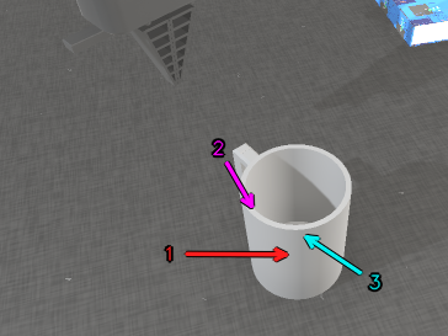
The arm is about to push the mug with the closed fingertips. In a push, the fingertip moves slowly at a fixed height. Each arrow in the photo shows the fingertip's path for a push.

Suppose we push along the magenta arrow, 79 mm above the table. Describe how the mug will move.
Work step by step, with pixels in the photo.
The push goes from (227, 163) to (251, 206).
In the photo, it goes mostly down.
The center of mass is at (290, 223). Projected to the push's height, it's at (289, 187).
The push's line passes left of the center of mass.
Pushing down, left of the center of mass, turns it counterclockwise.
Answer: It slides, and turns counterclockwise by about 30° (seen from above).
